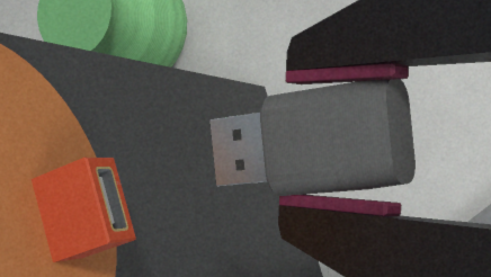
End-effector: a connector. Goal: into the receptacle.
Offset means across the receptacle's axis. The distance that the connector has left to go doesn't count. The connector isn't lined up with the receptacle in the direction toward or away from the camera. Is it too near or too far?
Too near
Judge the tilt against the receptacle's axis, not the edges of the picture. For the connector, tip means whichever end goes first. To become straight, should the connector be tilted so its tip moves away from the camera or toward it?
It should be tilted so its tip moves toward the camera.
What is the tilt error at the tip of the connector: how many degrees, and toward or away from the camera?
10.6° away from the camera
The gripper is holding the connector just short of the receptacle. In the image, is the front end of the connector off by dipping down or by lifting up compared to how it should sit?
up
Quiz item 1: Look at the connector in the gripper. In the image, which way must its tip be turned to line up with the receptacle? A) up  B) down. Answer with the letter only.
B
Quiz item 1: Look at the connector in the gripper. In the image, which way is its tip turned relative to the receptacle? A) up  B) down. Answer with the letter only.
A
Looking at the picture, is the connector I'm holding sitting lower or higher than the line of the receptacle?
higher
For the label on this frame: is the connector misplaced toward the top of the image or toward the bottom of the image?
Top
